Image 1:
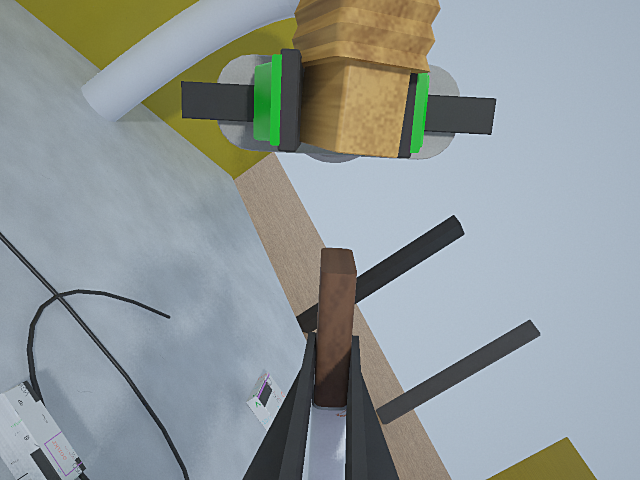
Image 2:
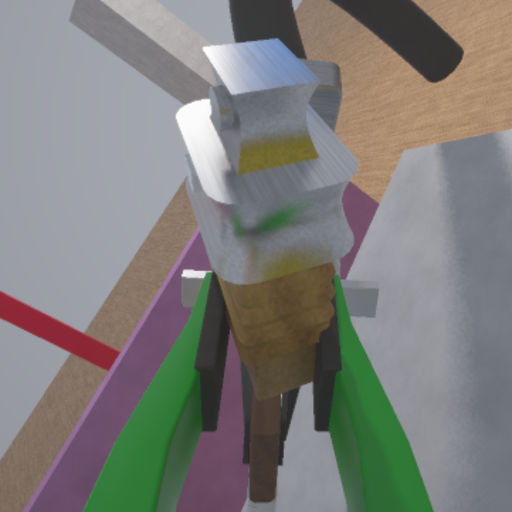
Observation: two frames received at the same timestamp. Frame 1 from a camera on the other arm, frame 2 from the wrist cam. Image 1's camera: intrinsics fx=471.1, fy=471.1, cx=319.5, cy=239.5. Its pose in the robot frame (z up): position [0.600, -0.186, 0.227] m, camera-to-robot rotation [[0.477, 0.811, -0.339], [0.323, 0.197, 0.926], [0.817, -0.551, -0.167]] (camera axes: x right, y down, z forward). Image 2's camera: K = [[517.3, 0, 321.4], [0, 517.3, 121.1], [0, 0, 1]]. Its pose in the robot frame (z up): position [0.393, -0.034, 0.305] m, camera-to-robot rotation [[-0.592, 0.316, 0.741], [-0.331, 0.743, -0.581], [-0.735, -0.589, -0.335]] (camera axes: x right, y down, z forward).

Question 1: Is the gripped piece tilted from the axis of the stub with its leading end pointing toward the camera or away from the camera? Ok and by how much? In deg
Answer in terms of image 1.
1° toward
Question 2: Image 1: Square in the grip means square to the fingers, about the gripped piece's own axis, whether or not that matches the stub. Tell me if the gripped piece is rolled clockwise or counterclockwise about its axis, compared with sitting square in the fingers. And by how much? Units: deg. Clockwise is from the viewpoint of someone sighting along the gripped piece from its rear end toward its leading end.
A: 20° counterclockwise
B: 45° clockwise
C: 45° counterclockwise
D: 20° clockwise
A
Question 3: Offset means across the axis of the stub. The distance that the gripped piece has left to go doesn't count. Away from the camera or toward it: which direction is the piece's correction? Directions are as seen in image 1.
Toward the camera.
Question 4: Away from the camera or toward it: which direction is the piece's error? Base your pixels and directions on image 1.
Away from the camera.
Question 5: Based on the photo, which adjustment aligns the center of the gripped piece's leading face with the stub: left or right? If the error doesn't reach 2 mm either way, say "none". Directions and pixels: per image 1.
none
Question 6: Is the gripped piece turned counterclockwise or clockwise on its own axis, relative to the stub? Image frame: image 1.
Counterclockwise
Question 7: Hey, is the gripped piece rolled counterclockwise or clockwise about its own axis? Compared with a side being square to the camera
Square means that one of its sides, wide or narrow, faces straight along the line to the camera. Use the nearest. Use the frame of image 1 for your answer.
Counterclockwise
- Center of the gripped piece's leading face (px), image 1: (343, 148)
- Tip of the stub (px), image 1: (337, 259)
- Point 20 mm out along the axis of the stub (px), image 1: (342, 189)
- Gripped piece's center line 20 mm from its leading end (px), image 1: (352, 72)
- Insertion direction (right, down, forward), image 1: [-0.05, 0.96, 0.26]
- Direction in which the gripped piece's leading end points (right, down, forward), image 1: [-0.11, 0.96, 0.25]
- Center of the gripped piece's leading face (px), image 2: (270, 345)
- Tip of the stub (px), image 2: (266, 398)
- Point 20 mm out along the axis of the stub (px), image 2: (268, 358)
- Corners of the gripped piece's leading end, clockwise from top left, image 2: (229, 314), (279, 298), (316, 380), (258, 402)
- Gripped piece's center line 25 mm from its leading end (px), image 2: (267, 284)
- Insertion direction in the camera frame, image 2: [-0.08, 0.88, 0.46]
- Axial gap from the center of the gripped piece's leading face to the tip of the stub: 31 mm
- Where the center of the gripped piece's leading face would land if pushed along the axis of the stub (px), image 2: (267, 409)
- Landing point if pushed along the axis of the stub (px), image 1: (336, 255)
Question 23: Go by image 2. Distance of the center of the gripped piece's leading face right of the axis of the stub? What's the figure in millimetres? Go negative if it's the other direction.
0
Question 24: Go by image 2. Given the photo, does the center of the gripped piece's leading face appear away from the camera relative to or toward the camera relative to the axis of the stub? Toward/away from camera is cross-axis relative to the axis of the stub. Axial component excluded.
Toward
